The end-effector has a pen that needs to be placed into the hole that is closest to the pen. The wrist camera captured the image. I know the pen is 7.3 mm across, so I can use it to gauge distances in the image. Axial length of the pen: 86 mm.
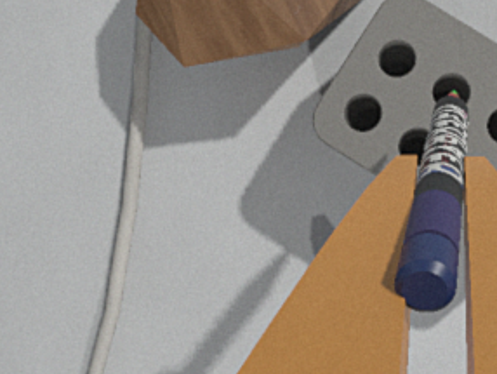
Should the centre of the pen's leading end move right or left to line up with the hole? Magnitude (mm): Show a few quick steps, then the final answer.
Leading end at (453, 92), hole at (451, 92)
Gap along the axis ≈ 22.3 mm
Pushed straight in, it lands at (449, 103)
Its miss has a component of 1.8 px left
Scale that way ≈ 3.88 px/mm
Offset = 1.8 / 3.88 = 0.5 mm
=> Right, 0.5 mm
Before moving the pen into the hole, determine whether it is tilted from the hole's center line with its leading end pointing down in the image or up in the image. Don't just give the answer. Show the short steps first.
Leading end at (453, 92)
50 mm back along its center line: (441, 175)
If it were straight, that would be at (470, 50)
The difference has a component of 122.2 px down in the image
At about 6.31 px/mm, that's 122.2 / 6.31 = 19.4 mm
Its tail end leans asin(19.4 / 50) = 23° that way, so its leading end points up in the image
=> Up
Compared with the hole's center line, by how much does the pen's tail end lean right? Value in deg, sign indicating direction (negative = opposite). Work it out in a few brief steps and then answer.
Leading end at (453, 92)
50 mm back along its center line: (441, 175)
If it were straight, that would be at (470, 50)
The difference has a component of 27.6 px left
At about 6.32 px/mm, that's 27.6 / 6.32 = 4.4 mm
Its tail end leans asin(4.4 / 50) = 5° that way, so its leading end points right
=> -5
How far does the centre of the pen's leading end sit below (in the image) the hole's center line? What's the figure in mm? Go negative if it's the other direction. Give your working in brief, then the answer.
Leading end at (453, 92), hole at (451, 92)
Gap along the axis ≈ 22.3 mm
Pushed straight in, it lands at (449, 103)
Its miss has a component of 12.0 px down in the image
Scale that way ≈ 3.86 px/mm
Offset = 12.0 / 3.86 = 3.1 mm
=> 3.1
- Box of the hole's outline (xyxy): [432, 73, 470, 110]
